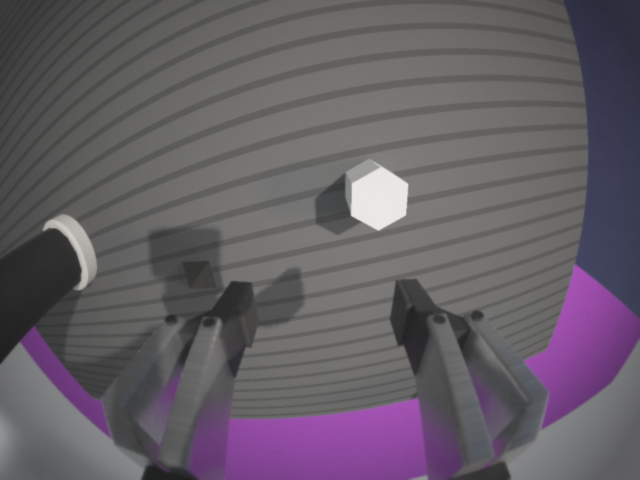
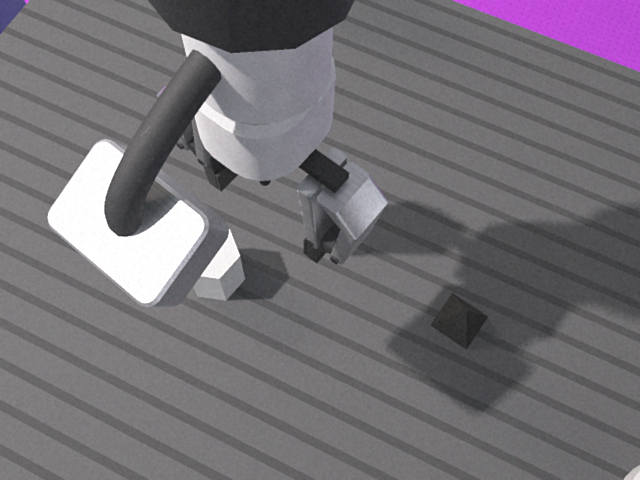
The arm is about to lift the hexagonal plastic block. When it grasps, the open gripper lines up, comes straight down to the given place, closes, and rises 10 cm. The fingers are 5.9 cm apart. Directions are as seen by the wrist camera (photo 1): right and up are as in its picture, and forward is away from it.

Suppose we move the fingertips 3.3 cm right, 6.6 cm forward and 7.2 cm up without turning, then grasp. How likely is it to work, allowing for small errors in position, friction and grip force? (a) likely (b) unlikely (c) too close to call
a
